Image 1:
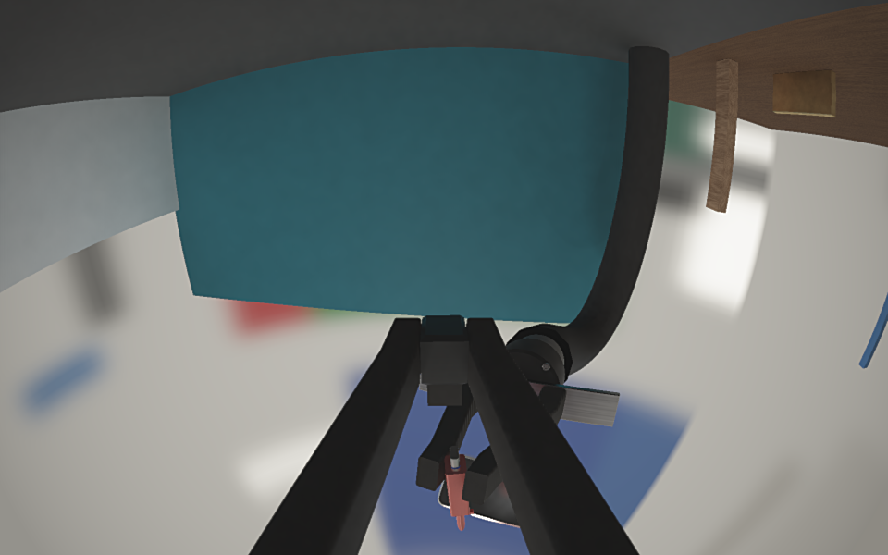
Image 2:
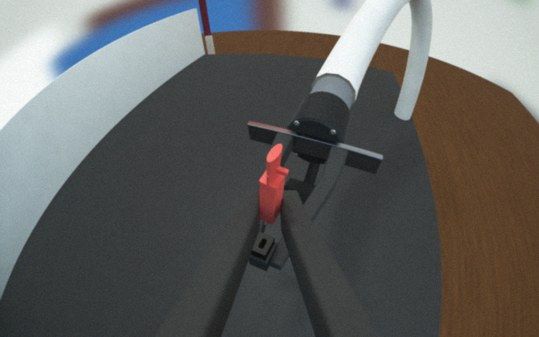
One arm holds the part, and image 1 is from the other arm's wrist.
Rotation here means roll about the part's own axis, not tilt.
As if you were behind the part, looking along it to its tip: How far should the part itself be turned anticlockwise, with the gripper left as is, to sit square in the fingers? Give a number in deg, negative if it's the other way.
26

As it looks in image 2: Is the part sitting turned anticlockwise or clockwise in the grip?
clockwise

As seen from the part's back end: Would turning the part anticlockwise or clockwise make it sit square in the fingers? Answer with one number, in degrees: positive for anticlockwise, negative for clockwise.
26

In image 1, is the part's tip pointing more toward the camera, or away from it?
toward
